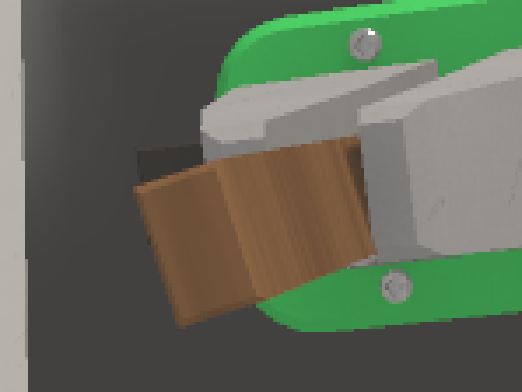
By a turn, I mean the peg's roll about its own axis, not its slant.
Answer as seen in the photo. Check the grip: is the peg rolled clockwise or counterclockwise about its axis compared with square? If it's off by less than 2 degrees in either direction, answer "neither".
counterclockwise
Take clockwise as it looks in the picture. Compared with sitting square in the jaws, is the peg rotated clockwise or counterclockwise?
counterclockwise
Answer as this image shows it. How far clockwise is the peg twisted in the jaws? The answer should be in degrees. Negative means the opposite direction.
-10.7
